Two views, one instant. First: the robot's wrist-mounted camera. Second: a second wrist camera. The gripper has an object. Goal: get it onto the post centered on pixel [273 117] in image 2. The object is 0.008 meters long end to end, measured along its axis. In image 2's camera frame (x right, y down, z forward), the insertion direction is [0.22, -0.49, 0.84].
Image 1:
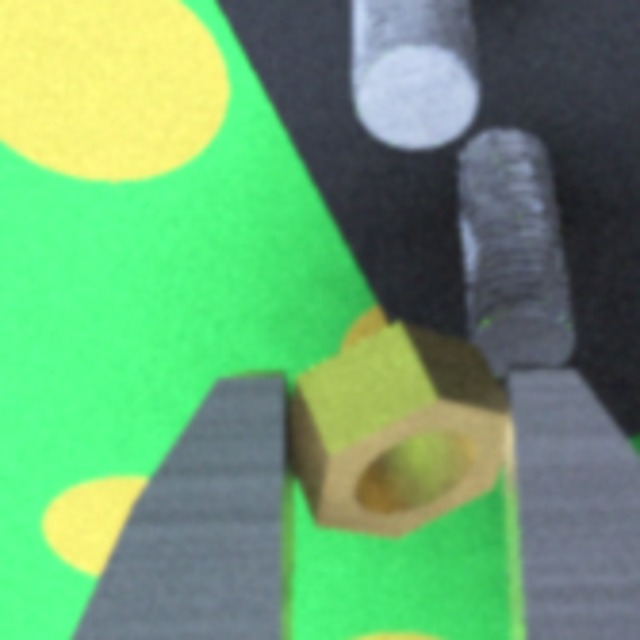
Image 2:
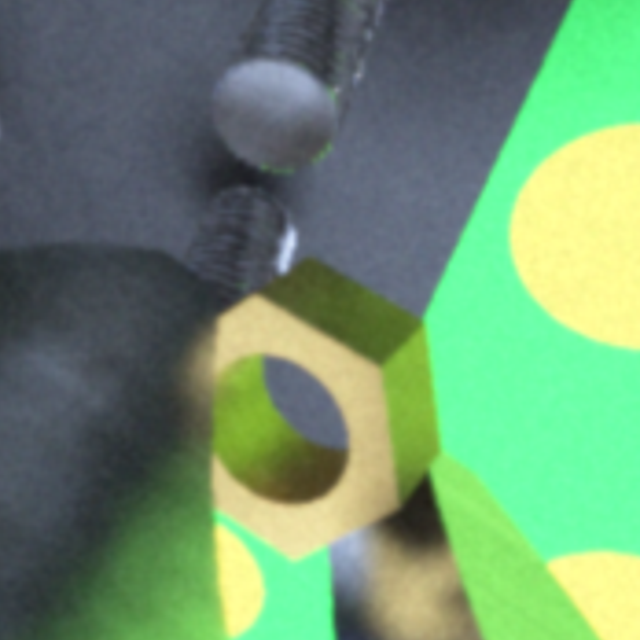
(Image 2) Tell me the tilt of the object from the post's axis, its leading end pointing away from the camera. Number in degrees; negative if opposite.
10
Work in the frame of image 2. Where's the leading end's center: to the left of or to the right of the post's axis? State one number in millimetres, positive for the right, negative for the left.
10.1
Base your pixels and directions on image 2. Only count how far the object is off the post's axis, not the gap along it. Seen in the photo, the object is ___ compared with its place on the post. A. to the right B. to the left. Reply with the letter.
A
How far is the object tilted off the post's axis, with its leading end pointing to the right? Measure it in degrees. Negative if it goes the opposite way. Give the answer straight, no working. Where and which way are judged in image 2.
17
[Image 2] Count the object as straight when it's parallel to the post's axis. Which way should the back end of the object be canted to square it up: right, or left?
It should be canted right.
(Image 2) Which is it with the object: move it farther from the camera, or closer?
Move it closer to the camera, 11.5 mm.
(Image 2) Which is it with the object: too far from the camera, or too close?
Too far from the camera, 11.5 mm.
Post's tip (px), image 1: (523, 347)
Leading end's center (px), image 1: (379, 394)
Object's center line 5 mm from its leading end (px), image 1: (401, 440)
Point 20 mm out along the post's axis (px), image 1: (541, 520)
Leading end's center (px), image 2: (328, 378)
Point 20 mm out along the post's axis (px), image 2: (201, 276)
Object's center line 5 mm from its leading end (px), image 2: (298, 408)
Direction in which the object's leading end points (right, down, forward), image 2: [0.44, -0.22, 0.87]
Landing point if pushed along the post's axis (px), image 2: (357, 279)
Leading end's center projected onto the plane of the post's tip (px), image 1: (378, 295)
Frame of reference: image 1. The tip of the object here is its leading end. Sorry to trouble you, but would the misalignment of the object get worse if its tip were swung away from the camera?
No
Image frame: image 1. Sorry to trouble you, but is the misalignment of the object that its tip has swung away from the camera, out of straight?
No
